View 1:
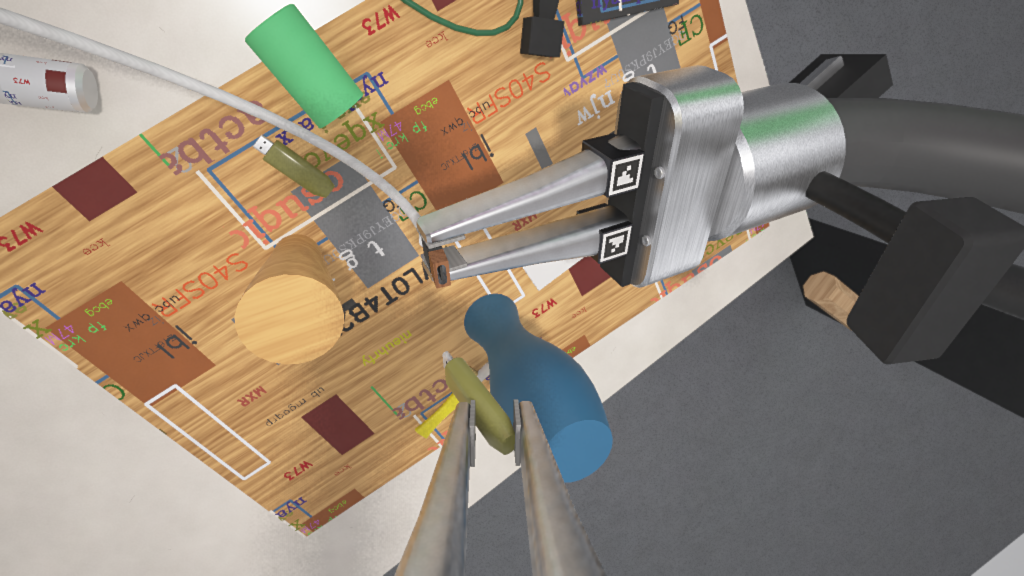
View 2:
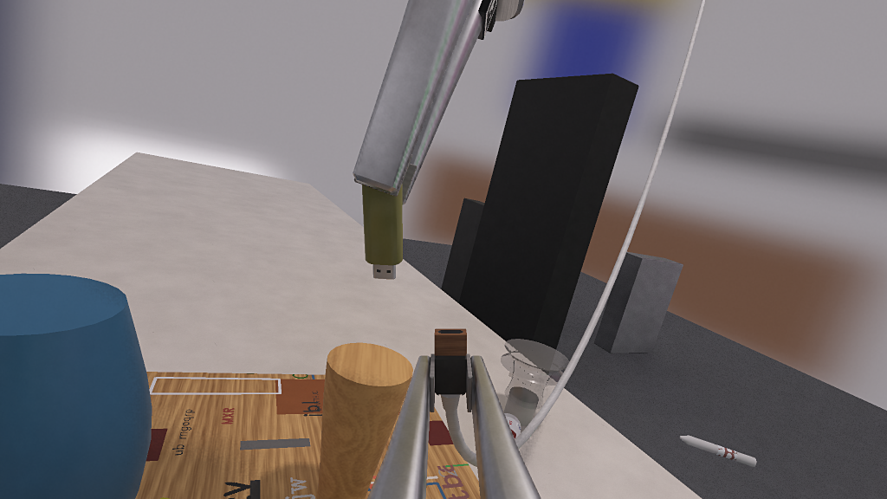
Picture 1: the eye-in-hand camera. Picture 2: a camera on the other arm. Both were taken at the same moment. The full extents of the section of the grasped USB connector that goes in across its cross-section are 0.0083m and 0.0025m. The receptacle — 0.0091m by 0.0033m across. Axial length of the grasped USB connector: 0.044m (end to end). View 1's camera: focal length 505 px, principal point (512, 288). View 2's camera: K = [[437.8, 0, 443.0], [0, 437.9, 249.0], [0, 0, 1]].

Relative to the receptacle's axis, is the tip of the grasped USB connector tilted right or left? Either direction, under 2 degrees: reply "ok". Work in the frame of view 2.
ok
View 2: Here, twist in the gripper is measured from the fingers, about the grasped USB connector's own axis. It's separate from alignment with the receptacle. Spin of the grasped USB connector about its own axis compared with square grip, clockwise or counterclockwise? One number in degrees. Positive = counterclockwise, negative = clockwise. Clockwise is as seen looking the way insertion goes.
0
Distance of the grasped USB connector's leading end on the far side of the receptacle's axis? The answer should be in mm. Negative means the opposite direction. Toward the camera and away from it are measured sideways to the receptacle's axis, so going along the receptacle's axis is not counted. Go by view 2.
6.9
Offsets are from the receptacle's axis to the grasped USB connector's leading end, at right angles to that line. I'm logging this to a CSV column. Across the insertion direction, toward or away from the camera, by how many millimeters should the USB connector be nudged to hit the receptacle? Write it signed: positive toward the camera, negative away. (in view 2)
6.9
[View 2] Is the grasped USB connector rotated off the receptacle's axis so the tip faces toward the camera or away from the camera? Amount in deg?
away, 13 degrees
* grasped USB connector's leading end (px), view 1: (445, 359)
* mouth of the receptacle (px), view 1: (442, 274)
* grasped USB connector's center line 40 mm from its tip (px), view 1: (502, 435)
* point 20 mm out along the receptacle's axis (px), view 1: (455, 309)
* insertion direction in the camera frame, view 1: [-0.33, -0.60, 0.73]
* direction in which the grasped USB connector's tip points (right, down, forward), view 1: [-0.54, -0.51, 0.67]
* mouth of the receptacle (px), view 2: (450, 331)
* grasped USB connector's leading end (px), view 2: (384, 277)
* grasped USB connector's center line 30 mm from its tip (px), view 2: (382, 199)
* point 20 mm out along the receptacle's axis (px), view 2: (450, 278)
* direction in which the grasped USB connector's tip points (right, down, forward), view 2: [-0.03, 0.91, 0.41]
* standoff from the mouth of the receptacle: 18.7 mm
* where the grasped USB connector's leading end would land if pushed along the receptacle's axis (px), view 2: (385, 326)
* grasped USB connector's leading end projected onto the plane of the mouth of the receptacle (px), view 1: (434, 325)
